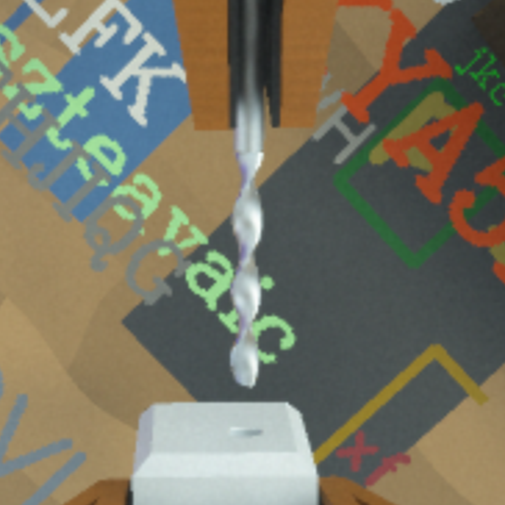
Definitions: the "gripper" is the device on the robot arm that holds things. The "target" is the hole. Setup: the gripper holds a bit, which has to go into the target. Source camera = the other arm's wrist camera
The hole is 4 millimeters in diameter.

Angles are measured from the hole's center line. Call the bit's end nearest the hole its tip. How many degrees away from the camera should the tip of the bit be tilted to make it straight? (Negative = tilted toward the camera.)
-11.2°
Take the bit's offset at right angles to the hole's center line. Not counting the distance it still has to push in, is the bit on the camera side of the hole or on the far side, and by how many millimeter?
On the far side, 9.7 mm.
